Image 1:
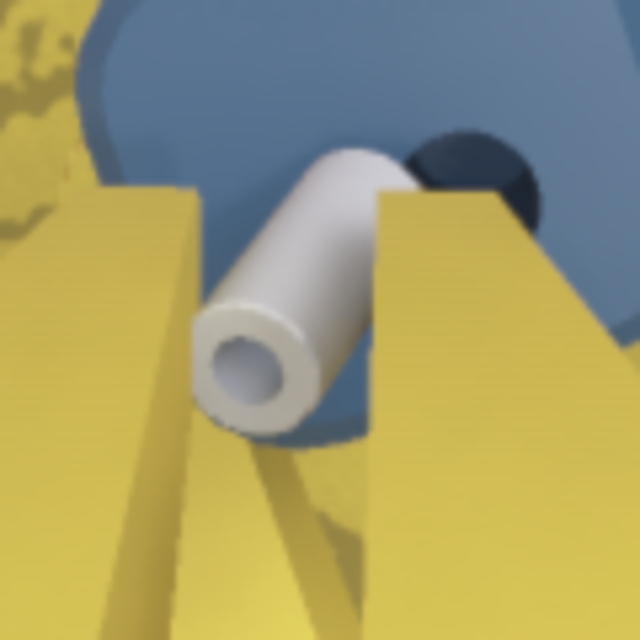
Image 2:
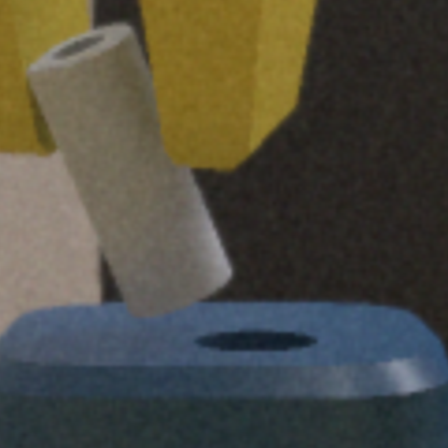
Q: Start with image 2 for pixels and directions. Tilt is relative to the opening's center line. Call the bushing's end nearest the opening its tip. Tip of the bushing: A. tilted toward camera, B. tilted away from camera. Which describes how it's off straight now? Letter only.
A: B
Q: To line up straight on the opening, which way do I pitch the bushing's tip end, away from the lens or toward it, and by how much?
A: Toward the lens, 11°
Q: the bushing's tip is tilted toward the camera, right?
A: no
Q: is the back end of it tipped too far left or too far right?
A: left
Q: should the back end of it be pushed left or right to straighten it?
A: right
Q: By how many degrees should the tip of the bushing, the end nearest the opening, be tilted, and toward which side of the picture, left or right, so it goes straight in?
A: 21° to the left
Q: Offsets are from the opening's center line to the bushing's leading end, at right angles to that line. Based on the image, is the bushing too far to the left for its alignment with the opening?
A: Yes
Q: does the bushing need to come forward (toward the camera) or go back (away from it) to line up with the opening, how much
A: forward, 2 mm
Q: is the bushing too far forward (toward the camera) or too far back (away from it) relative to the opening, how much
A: too far back, 2 mm
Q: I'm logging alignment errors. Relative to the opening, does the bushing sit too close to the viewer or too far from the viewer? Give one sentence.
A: It sits too far from the viewer.
